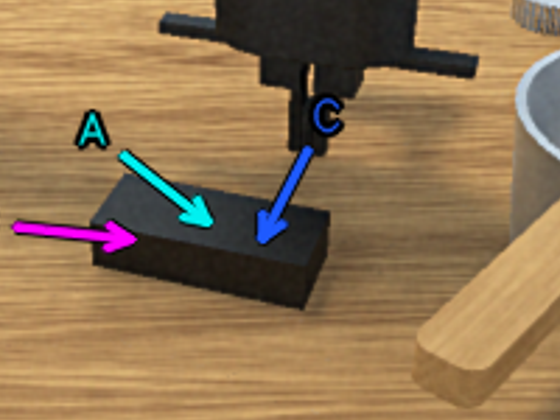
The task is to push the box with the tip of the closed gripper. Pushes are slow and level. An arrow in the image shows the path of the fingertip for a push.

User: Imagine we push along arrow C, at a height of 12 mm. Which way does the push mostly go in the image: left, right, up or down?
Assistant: down

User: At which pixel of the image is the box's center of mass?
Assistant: (210, 238)

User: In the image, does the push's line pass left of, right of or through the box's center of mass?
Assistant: Right of it

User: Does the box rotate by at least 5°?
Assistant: Yes.
